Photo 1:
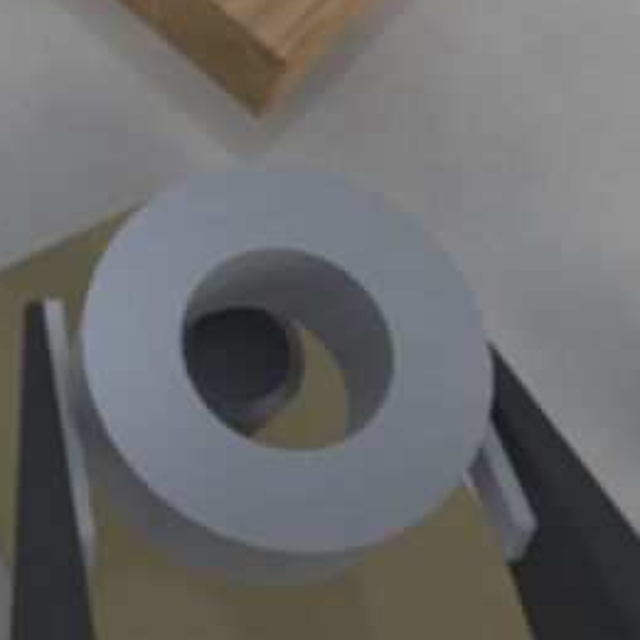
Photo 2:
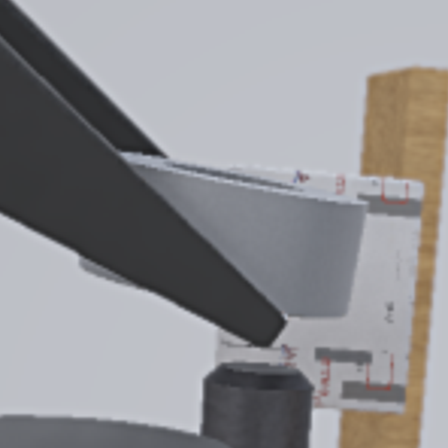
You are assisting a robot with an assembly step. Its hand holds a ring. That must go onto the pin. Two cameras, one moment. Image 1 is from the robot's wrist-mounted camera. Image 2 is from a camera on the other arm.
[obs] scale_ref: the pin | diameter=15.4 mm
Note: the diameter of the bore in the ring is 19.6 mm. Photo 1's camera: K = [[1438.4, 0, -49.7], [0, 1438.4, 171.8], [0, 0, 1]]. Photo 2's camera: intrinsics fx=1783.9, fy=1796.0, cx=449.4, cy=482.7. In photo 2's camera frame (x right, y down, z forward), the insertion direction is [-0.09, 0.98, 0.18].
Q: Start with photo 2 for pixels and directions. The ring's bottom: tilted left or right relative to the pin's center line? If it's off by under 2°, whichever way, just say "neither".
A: left

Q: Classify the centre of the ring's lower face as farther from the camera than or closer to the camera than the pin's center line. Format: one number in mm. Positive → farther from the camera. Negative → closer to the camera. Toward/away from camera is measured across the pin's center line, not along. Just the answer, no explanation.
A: 1.7

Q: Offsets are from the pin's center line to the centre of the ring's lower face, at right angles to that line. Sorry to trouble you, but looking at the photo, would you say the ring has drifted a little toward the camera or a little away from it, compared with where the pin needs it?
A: away

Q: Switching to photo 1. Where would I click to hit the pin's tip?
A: x=239, y=351

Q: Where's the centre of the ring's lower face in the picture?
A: x=251, y=397

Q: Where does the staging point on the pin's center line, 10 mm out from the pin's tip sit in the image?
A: x=257, y=329

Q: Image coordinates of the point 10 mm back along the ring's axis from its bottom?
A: x=273, y=365

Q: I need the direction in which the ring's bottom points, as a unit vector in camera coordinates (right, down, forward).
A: [-0.02, 0.44, 0.90]

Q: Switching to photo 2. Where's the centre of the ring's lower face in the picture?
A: x=214, y=289

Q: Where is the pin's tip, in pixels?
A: x=260, y=367

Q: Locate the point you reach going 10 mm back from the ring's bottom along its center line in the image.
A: x=227, y=217

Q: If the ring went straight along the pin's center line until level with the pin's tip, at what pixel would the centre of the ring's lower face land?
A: x=209, y=362

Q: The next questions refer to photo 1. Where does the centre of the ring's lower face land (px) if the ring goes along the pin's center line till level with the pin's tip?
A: x=233, y=416
